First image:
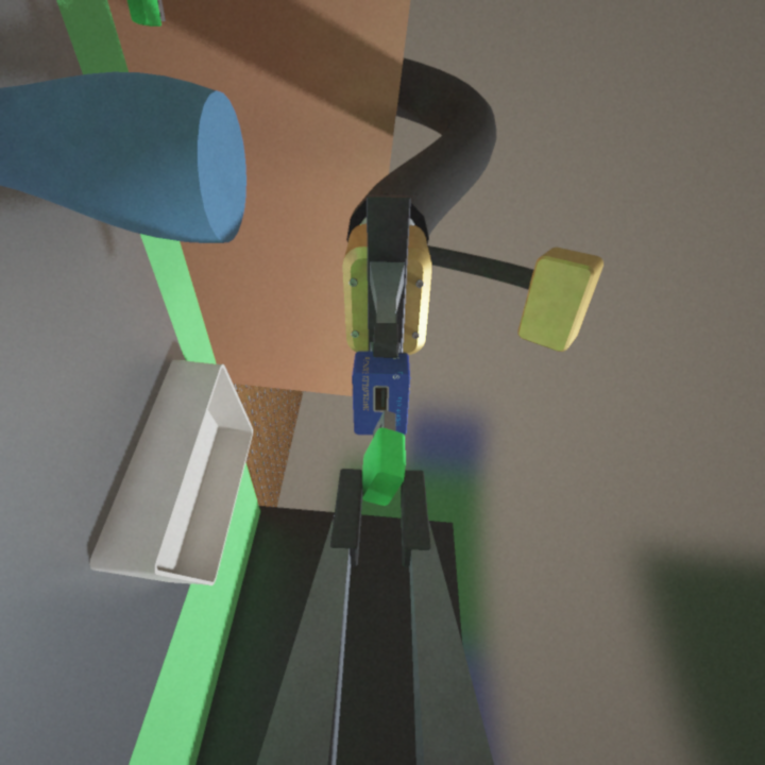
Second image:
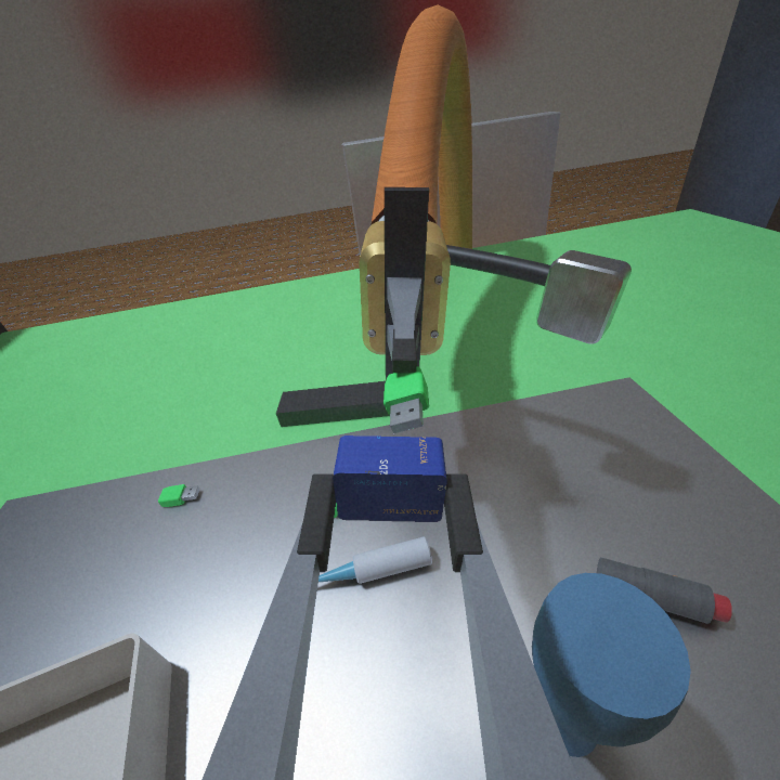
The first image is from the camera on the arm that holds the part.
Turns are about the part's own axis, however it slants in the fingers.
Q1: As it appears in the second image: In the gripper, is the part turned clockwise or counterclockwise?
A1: Counterclockwise
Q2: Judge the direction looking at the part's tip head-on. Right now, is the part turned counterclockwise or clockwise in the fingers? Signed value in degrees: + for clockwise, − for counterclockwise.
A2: -20.6
